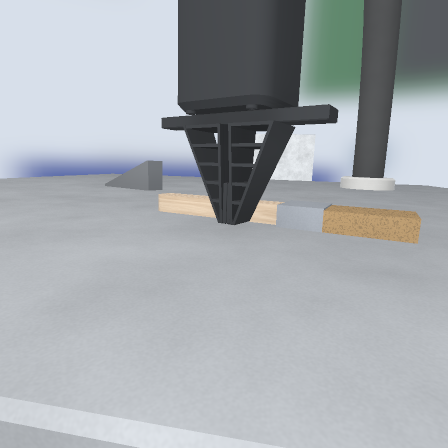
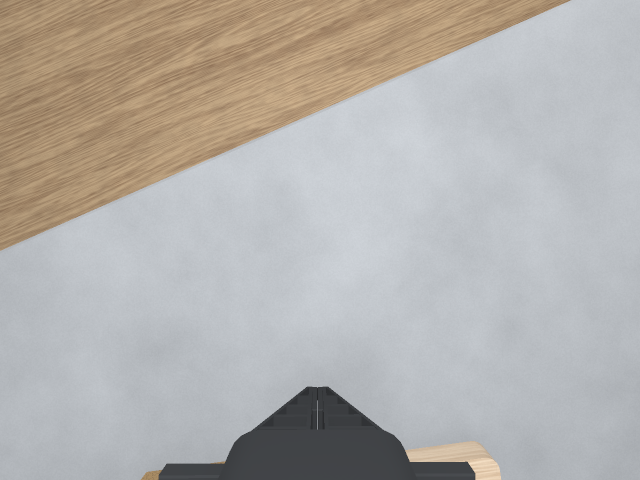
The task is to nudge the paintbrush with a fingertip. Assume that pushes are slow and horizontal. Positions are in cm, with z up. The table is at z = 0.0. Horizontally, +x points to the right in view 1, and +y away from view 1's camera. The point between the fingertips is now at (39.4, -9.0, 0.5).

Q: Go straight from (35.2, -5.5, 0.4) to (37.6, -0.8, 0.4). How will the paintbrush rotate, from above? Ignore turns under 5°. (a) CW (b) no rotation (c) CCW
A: a
